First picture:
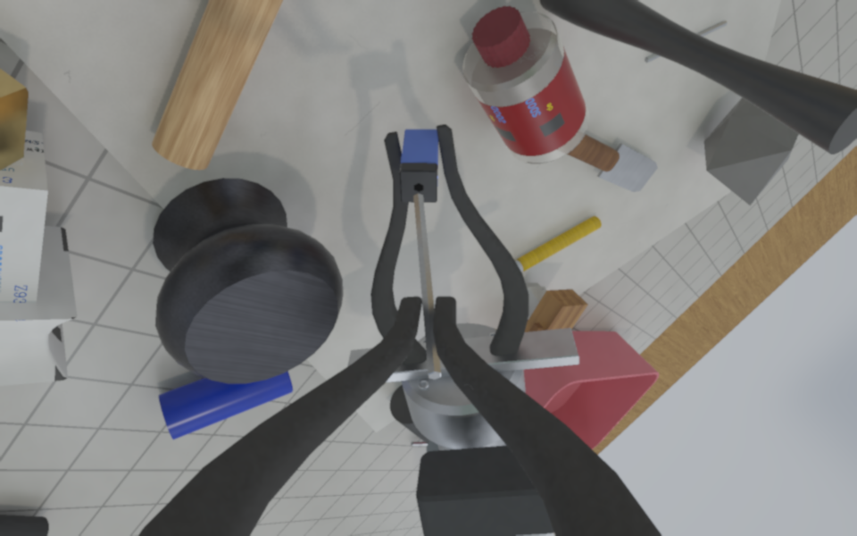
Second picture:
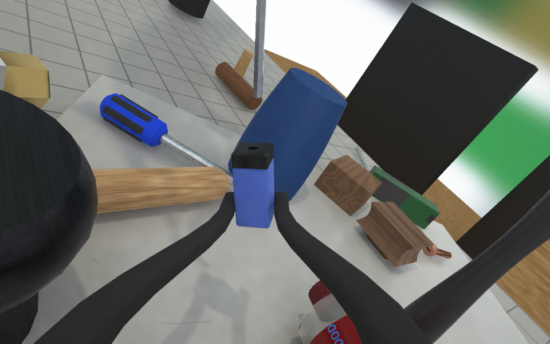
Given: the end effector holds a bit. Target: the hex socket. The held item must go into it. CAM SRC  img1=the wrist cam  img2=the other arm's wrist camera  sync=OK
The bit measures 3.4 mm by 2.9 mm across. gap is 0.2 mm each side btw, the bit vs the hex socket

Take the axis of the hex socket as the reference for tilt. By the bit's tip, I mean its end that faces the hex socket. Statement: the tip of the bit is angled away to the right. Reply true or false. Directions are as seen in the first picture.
false

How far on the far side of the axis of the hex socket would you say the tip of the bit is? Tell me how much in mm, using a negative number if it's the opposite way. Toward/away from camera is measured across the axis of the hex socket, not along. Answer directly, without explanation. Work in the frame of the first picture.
-7.7

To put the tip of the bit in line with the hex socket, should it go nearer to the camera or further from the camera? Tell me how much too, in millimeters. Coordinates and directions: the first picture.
7.7 mm further

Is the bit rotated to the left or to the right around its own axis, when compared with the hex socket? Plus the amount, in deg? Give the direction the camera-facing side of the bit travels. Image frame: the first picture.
Can't tell exactly from this view: probably between 7 degrees left and 21 degrees right. A closer look or another angle would help.

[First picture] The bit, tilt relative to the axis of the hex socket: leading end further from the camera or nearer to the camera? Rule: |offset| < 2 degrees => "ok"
nearer

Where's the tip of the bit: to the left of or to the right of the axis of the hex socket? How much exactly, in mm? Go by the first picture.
0.1 mm right
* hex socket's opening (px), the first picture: (418, 187)
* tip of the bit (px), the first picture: (418, 197)
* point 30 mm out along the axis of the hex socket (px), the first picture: (414, 246)
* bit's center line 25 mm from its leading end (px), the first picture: (423, 257)
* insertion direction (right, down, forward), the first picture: [0.03, -0.68, 0.73]
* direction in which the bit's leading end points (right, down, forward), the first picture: [-0.07, -0.74, 0.67]
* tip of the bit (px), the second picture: (257, 96)
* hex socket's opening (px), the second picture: (252, 148)
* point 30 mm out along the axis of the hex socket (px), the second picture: (248, 57)
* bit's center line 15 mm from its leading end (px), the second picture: (259, 52)
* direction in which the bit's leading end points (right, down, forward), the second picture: [-0.06, 0.87, 0.48]
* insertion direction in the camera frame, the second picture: [0.02, 0.92, 0.39]
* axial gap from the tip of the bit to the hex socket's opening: 16.2 mm
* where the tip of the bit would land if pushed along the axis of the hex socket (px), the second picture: (259, 141)
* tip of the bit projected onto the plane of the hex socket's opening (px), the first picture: (420, 167)

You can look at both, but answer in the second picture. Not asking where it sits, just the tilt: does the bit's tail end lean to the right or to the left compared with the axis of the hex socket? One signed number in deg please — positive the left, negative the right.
-4

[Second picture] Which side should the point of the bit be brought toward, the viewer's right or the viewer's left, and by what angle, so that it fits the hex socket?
The viewer's right, 4°
